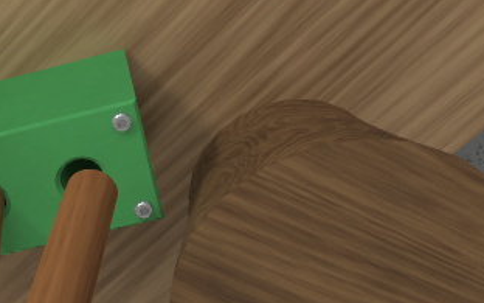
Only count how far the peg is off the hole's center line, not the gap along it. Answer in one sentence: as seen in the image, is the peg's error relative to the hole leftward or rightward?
Its error is rightward.
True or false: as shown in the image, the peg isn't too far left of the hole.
True
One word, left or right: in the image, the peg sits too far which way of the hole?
right
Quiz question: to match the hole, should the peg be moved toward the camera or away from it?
Away from it
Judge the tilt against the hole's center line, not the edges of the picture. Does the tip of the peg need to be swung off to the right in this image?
No.
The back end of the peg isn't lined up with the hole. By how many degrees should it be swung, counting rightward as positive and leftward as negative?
+12°
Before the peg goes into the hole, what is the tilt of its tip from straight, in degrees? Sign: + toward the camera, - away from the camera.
+5°
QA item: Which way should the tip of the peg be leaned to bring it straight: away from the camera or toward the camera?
The tip should be leaned 5° away from the camera.
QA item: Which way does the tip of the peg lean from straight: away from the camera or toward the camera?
The tip leans 5° toward the camera.
